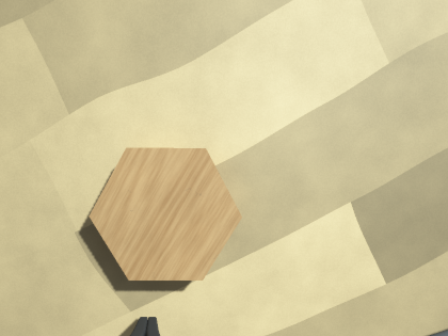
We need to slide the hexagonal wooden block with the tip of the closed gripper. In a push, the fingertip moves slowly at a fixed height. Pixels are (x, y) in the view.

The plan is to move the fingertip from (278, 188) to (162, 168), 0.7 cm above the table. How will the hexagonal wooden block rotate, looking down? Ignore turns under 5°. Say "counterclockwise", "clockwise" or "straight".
counterclockwise
